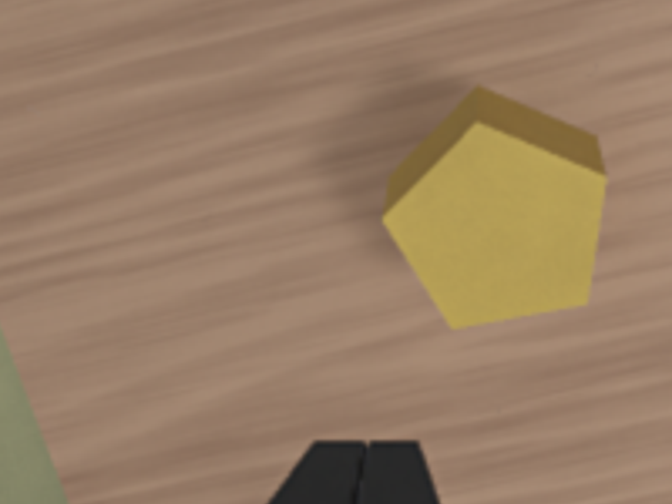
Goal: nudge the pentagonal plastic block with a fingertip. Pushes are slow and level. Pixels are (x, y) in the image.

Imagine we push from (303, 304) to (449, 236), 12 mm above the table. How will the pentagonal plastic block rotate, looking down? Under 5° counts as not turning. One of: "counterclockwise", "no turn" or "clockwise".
no turn
